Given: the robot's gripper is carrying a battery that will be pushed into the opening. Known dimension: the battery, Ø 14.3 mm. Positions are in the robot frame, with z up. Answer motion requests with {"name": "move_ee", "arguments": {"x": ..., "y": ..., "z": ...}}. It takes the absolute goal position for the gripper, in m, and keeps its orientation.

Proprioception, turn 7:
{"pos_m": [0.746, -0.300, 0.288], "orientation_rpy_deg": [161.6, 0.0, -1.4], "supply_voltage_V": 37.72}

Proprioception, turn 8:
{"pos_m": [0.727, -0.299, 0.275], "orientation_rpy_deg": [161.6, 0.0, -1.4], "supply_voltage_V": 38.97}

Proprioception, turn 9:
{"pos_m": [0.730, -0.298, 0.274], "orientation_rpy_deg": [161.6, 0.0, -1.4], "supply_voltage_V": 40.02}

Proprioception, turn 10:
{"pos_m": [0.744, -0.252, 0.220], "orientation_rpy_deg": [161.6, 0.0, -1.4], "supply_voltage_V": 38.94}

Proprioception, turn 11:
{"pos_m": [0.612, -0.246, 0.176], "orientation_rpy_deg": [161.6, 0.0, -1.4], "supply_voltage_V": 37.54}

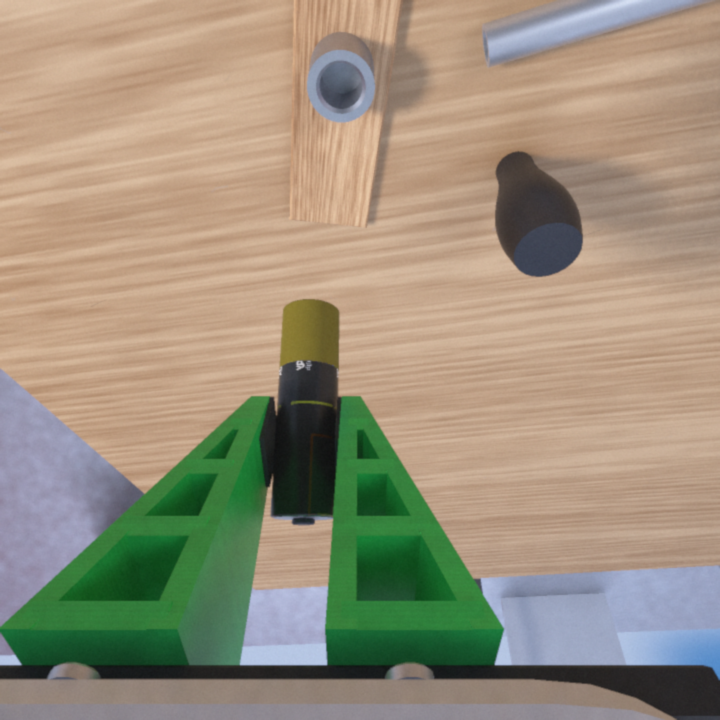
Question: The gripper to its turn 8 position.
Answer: {"name": "move_ee", "arguments": {"x": 0.727, "y": -0.299, "z": 0.275}}
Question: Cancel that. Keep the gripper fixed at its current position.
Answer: {"name": "move_ee", "arguments": {"x": 0.612, "y": -0.246, "z": 0.176}}
